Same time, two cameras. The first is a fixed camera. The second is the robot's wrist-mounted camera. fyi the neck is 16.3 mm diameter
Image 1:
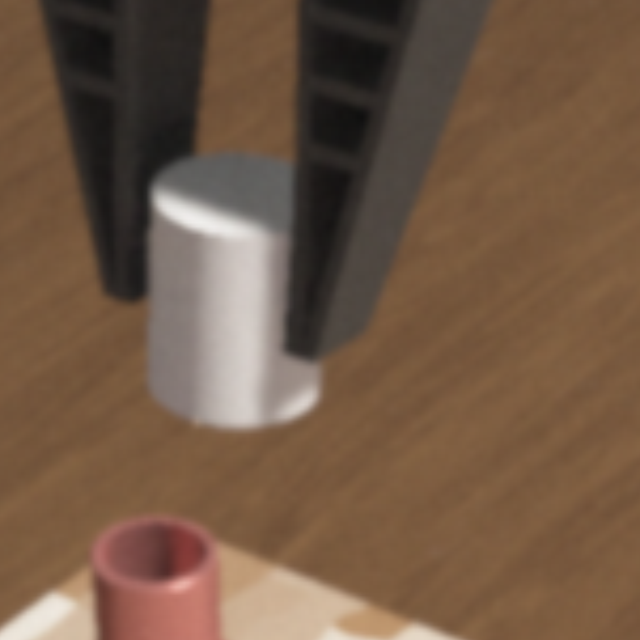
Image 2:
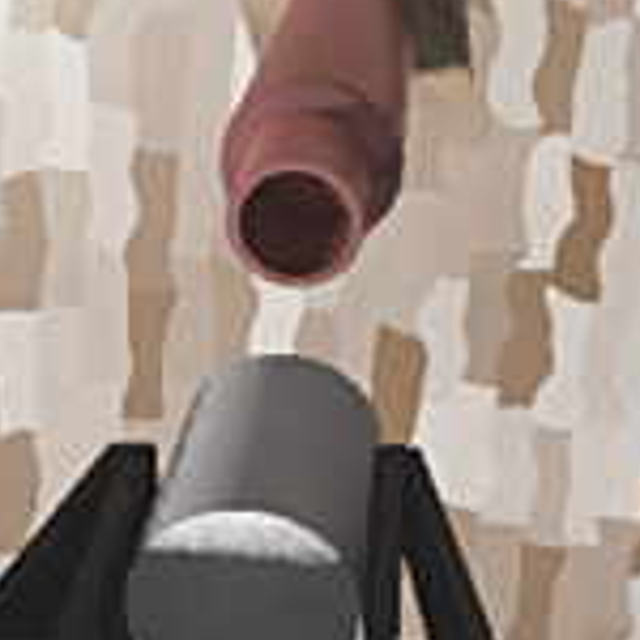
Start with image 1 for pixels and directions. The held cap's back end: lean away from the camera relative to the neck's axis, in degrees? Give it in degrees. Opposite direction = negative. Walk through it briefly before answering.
If it were straight, the held cap would be seen about 57° from end-on
It's seen about 60° from end-on
Its back end leans 60 - 57 = 3° away from the camera, so its leading end points toward the camera
=> 3

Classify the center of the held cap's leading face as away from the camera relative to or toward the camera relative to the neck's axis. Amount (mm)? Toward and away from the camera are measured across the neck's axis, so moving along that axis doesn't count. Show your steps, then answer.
Image 1: leading end at (233, 384), neck at (154, 551)
Image 2: leading end at (284, 438), neck at (295, 224)
Let g be the gap along the axis, d the offset away from image 1's camera, and s the offset to the right in image 1
s ≈ 11.0 mm
In image 1 it looks 20.9 mm out along the axis: 0.82 g + 0.57 d - 0.01 s = 20.9
In image 2 it looks 5.0 mm across the axis (right is positive): 0.75 d - 0.66 s = 5.0
Solving: g = 14.3 mm, d = 16.3 mm
=> Away, 16.3 mm

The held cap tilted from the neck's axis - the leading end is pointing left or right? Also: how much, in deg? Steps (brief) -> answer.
Leading end at (233, 384)
20 mm back along its center line: (238, 246)
If it were straight, that would be at (228, 250)
The difference has a component of 10.3 px right
At about 8.02 px/mm, that's 10.3 / 8.02 = 1.3 mm
Its back end leans asin(1.3 / 20) = 4° that way, so its leading end points left
=> Left, 4°
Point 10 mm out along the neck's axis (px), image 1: (151, 486)
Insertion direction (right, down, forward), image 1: [-0.04, 0.79, 0.61]
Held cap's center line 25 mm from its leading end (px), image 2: (247, 592)
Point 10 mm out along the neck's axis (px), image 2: (286, 257)
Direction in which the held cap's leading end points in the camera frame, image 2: [0.01, -0.34, 0.94]
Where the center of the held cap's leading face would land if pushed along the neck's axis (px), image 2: (297, 377)
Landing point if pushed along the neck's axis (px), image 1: (237, 477)

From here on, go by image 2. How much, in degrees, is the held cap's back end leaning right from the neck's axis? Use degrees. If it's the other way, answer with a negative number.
-1

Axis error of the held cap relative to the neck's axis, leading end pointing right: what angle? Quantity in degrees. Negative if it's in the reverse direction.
1
